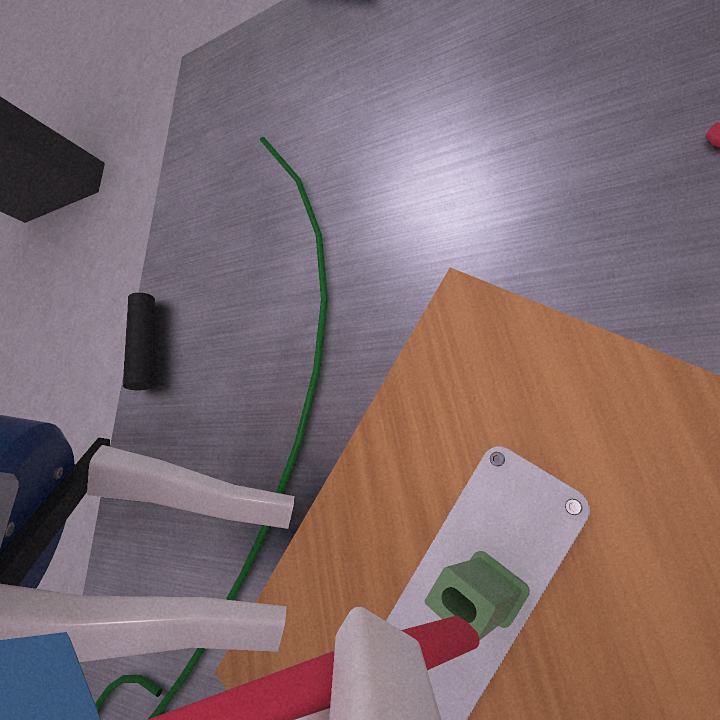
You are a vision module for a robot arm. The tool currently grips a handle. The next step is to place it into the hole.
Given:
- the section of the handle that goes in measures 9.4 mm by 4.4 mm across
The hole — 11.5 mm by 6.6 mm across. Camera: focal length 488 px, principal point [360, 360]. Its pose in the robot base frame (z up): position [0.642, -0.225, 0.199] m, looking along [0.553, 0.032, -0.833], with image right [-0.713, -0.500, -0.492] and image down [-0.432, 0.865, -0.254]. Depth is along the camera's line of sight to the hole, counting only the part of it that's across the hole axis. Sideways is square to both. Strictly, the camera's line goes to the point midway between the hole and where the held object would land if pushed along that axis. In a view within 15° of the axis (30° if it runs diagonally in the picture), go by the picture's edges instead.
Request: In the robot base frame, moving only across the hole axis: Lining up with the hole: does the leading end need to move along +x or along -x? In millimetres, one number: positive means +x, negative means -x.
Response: 7.6

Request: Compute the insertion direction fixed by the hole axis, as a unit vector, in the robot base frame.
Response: [0.00, 0.00, -1.00]

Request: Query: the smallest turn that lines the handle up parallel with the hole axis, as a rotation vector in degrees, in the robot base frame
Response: [-2, -4, 0]

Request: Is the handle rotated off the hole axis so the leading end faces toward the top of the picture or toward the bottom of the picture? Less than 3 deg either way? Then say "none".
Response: Down

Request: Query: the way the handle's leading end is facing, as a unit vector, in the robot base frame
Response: [-0.07, 0.04, -1.00]

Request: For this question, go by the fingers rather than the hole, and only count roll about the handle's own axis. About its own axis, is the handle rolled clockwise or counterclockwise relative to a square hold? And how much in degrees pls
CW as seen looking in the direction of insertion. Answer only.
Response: Clockwise, 2 deg

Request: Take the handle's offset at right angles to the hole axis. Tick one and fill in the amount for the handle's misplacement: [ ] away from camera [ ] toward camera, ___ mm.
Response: Toward camera, 3.3 mm

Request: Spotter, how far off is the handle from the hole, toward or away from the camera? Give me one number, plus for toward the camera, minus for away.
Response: +3.3 mm

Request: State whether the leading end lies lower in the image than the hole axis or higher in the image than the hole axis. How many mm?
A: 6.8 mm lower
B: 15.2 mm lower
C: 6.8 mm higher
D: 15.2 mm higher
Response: A

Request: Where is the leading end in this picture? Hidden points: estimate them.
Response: [469, 630]

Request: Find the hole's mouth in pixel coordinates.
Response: [458, 604]

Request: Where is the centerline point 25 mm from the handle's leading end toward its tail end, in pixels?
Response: [431, 643]

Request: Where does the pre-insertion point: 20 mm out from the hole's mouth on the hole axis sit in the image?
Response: [434, 617]

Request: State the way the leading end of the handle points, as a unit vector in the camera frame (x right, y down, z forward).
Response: [0.52, 0.32, 0.79]

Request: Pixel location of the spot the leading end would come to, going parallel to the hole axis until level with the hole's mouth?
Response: [480, 622]

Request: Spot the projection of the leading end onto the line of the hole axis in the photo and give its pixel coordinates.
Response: [446, 611]
